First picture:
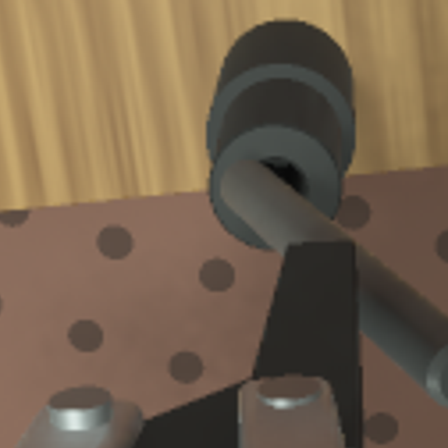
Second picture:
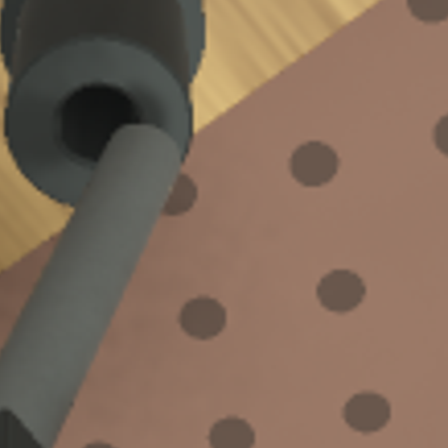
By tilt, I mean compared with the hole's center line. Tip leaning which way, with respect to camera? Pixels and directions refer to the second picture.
Toward the camera.
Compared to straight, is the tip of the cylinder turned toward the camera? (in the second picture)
Yes
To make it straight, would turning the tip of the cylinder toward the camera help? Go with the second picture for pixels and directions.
No
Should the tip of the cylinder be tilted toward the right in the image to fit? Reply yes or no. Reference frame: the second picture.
no
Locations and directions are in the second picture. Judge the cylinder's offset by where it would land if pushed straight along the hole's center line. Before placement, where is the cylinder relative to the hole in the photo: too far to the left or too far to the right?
It's too far to the right.
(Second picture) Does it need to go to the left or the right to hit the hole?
left
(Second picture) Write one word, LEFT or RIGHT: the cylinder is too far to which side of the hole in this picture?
RIGHT
